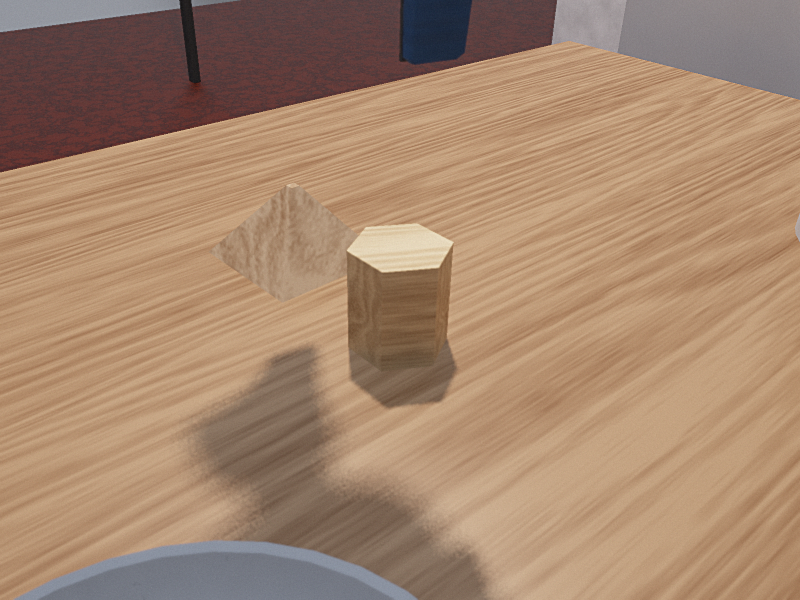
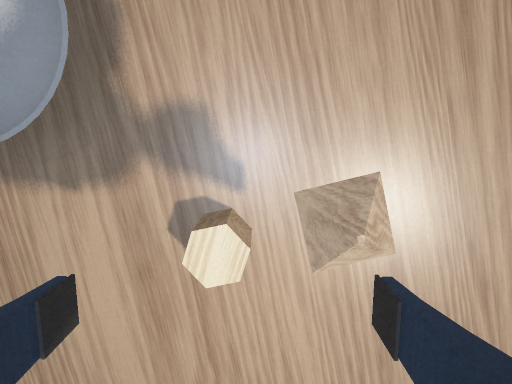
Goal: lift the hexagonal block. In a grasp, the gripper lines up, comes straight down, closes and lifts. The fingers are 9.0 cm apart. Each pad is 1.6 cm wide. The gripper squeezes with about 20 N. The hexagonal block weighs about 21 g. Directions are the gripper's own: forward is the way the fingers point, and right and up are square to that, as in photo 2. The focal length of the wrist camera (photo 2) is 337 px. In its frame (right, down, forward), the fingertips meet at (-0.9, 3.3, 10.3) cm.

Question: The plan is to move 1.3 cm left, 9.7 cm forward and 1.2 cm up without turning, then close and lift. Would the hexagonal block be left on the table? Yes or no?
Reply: Yes

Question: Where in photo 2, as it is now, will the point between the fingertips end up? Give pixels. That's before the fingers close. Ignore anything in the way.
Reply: (217, 200)

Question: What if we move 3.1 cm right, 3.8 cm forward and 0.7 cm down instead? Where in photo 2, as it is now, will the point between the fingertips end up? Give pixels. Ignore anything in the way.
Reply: (308, 271)

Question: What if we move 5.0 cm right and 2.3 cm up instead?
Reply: (394, 225)
